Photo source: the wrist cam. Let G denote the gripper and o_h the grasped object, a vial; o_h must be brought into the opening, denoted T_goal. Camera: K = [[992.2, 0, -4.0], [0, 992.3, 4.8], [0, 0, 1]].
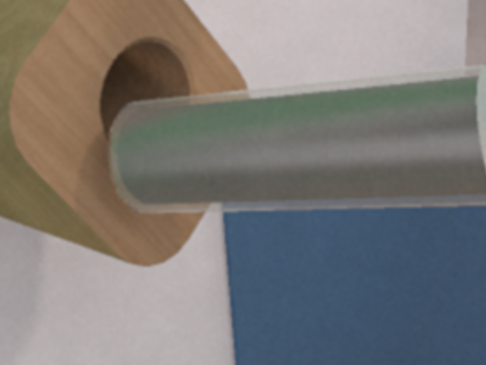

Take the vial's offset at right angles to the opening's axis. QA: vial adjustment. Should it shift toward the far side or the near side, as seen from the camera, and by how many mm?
Far side, 4.4 mm

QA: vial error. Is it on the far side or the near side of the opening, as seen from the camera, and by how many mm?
Near side, 4.4 mm

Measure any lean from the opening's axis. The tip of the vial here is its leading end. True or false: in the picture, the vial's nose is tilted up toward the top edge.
False

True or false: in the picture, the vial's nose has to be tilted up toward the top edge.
True

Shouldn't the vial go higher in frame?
Yes

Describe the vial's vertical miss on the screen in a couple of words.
Too far down

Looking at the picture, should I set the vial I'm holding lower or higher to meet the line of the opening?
higher

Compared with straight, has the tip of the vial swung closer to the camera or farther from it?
closer

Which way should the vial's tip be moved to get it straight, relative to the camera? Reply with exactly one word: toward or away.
away

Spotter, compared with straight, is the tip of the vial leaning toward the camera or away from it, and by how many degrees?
Toward the camera, 16°
